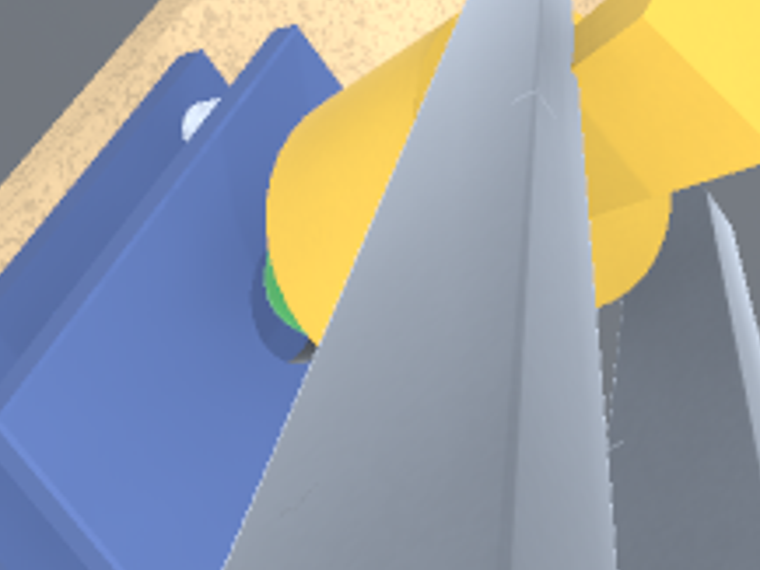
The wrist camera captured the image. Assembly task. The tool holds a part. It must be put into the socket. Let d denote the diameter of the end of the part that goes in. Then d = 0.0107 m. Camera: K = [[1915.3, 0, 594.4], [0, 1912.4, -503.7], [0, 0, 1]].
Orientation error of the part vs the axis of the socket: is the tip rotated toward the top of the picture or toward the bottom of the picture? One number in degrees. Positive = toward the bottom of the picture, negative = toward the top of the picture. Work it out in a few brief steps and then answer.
Tip at (307, 281)
50 mm back along its center line: (644, 90)
If it were straight, that would be at (746, 213)
The difference has a component of 134.2 px toward the top of the picture
At about 13.98 px/mm, that's 134.2 / 13.98 = 9.6 mm
Its back end leans asin(9.6 / 50) = 11° that way, so its tip points toward the bottom of the picture
Answer: 11
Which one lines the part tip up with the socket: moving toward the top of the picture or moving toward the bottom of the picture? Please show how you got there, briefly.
Tip at (307, 281), socket at (298, 297)
Gap along the axis ≈ 2.4 mm
Pushed straight in, it lands at (289, 284)
Its miss has a component of 14.2 px toward the top of the picture
Scale that way ≈ 11.72 px/mm
Offset = 14.2 / 11.72 = 1.2 mm
Answer: Down
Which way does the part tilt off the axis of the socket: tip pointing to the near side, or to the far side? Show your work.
Tip at (307, 281)
50 mm back along its center line: (644, 90)
If it were straight, that would be at (746, 213)
The difference has a component of 65.6 px to the near side
At about 8.03 px/mm, that's 65.6 / 8.03 = 8.2 mm
Its back end leans asin(8.2 / 50) = 9° that way, so its tip points to the far side
Answer: Far side
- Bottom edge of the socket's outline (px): (303, 363)
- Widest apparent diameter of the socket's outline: 131 px
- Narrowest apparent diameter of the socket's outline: 93 px
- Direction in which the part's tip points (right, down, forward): [-0.60, 0.53, 0.60]
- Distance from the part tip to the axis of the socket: 1.5 mm
